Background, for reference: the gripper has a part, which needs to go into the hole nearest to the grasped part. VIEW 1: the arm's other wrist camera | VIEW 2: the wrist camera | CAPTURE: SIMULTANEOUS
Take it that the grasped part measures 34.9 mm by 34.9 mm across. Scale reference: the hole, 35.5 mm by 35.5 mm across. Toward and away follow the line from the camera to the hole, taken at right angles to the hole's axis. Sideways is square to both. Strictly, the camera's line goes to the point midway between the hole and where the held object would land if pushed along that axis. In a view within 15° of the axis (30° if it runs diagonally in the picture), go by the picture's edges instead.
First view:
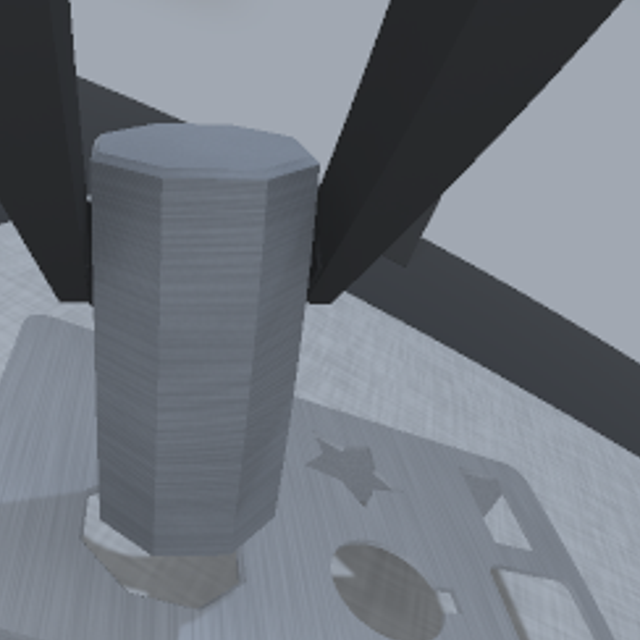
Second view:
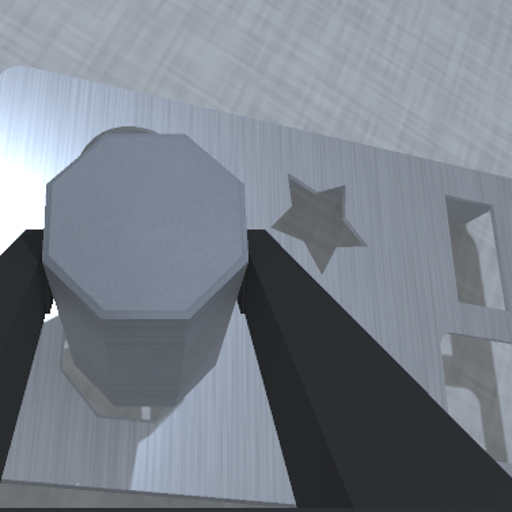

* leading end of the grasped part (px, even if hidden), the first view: [185, 499]
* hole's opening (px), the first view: [165, 536]
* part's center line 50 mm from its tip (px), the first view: [197, 276]
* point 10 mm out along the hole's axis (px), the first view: [182, 504]
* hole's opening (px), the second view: [130, 347]
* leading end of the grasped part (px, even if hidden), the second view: [145, 337]
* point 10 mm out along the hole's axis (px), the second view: [143, 338]
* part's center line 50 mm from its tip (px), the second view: [145, 266]
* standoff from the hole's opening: 12 mm
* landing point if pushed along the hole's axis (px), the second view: [130, 347]
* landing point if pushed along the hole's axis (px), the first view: [165, 536]
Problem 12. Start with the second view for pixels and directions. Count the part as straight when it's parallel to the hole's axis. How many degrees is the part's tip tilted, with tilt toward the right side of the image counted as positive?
19.4°
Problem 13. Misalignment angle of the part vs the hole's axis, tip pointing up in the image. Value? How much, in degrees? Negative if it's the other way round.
-1.2
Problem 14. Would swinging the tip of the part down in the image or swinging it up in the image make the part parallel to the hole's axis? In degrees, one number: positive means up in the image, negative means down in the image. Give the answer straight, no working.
1.2
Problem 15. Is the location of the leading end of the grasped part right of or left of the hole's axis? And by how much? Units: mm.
0 mm
